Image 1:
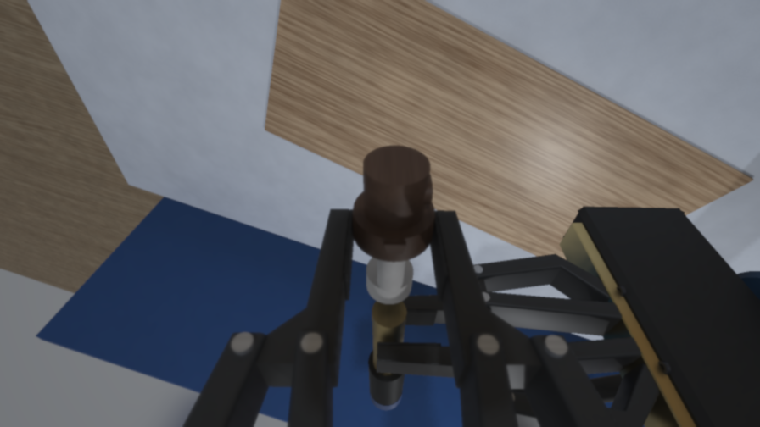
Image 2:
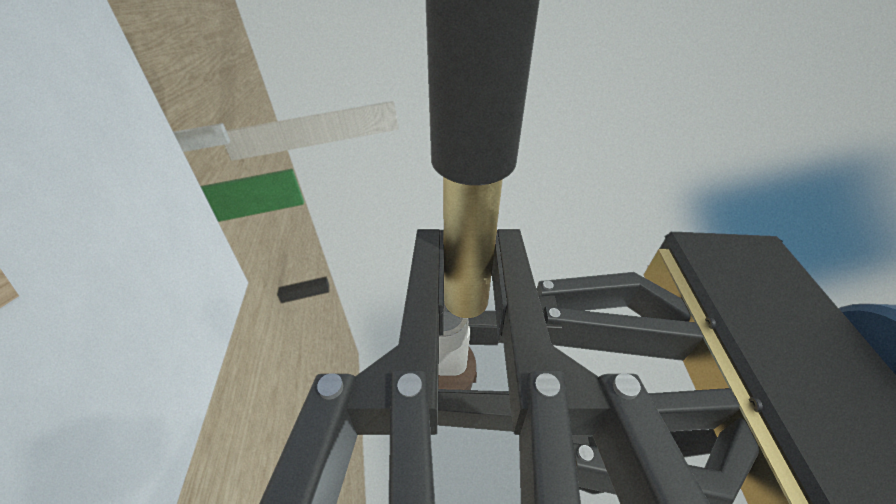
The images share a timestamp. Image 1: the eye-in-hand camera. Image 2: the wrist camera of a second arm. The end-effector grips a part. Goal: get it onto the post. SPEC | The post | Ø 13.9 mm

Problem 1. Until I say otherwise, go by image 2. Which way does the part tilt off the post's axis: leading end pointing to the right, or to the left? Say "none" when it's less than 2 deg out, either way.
none
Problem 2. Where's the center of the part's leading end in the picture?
[441, 312]
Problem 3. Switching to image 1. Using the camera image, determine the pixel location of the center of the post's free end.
[389, 311]
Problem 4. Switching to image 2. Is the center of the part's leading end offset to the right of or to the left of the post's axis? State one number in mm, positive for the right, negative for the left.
-7.7
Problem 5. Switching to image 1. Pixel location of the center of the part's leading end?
[388, 284]
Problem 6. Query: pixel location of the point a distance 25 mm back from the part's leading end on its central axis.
[391, 244]
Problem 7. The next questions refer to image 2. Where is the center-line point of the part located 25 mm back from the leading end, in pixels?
[441, 353]
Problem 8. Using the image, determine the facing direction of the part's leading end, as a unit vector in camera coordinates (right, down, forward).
[0.02, -0.72, -0.70]
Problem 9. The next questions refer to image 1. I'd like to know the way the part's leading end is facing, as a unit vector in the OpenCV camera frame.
[-0.02, 0.72, 0.69]
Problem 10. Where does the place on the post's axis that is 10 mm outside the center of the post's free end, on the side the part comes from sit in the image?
[389, 298]
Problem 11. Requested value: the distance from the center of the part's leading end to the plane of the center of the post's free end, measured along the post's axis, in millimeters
7.2
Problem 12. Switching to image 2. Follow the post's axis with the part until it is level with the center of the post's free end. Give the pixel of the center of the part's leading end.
[441, 299]
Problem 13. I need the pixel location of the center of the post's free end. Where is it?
[466, 299]
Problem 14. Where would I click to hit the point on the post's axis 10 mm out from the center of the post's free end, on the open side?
[465, 318]
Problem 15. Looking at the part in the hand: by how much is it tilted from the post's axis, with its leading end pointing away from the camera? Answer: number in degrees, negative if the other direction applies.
1
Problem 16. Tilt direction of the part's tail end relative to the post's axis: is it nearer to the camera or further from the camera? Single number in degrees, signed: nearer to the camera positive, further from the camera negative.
1
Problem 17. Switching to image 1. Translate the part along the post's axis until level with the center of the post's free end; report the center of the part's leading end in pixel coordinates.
[388, 294]
